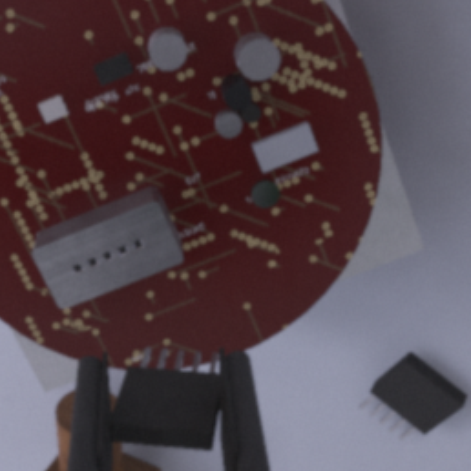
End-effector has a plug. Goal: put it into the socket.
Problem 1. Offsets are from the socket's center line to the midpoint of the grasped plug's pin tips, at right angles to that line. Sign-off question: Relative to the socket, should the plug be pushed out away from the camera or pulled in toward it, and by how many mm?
In toward the camera, 12.3 mm

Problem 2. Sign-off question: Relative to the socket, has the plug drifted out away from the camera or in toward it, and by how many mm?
Out away from the camera, 12.3 mm

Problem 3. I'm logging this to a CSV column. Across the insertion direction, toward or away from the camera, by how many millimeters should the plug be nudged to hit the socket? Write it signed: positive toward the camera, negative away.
12.3

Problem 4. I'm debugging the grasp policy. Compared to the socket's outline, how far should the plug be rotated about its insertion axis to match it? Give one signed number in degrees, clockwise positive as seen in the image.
-21°

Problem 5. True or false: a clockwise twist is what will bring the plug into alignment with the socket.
False

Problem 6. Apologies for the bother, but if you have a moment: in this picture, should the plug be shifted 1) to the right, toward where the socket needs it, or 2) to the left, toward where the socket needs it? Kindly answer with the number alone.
2

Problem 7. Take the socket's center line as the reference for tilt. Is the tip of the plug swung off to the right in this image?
Yes.

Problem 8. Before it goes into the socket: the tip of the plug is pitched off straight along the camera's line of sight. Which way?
Toward the lens

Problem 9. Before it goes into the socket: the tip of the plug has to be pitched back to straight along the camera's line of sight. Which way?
Away from the lens
